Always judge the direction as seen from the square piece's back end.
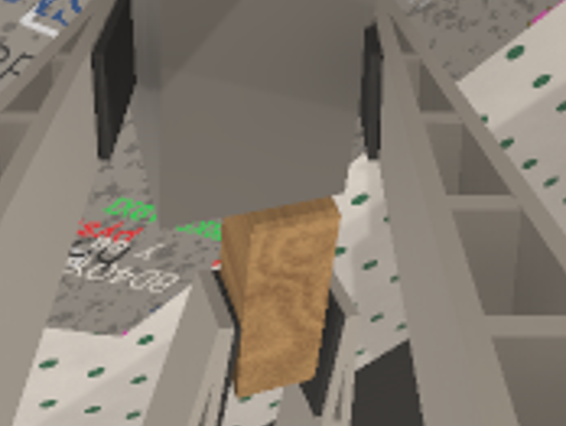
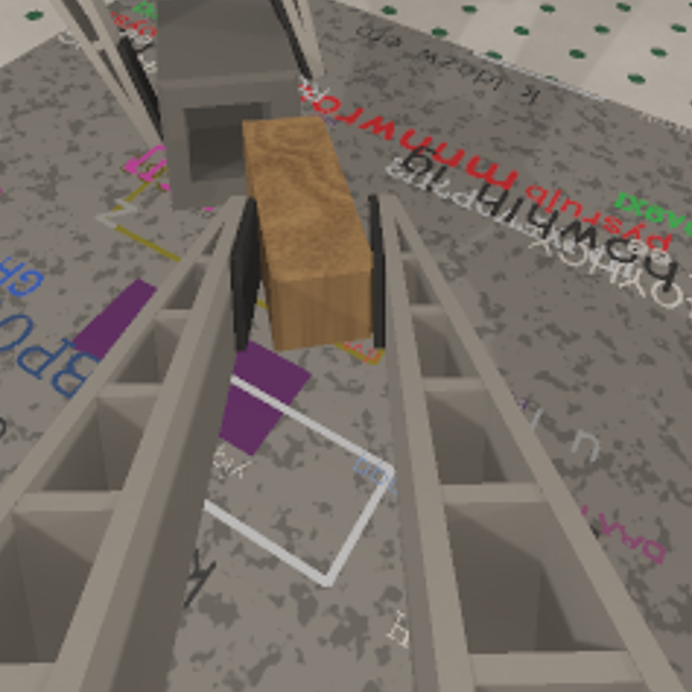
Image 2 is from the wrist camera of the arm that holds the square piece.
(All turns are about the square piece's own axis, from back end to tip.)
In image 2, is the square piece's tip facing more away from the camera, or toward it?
away
